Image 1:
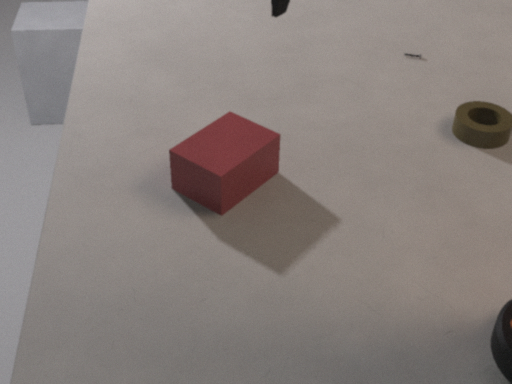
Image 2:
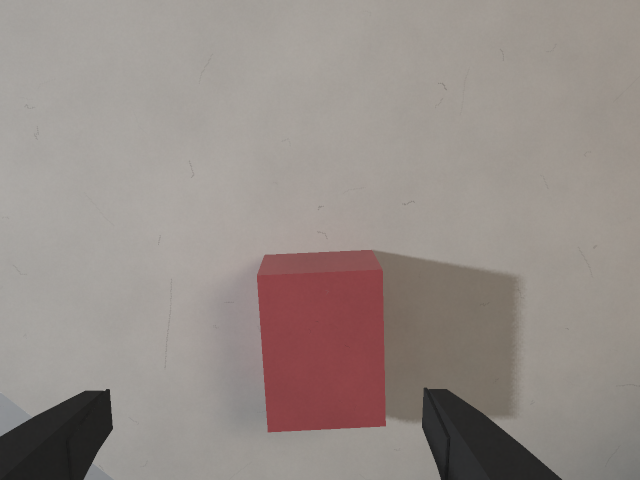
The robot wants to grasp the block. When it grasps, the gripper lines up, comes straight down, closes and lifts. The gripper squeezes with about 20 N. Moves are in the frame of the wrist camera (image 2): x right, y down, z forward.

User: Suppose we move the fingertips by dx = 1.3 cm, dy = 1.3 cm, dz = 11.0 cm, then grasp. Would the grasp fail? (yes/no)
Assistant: yes

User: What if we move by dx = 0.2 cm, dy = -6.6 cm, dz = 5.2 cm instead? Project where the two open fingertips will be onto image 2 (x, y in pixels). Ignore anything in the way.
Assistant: (178, 168) and (398, 169)

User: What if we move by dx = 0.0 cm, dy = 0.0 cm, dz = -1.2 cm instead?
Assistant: (89, 426) and (433, 424)

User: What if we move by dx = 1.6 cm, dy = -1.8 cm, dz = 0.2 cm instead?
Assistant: (178, 331) and (484, 331)

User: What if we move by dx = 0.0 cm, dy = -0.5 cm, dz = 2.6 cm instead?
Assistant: (147, 364) and (405, 363)
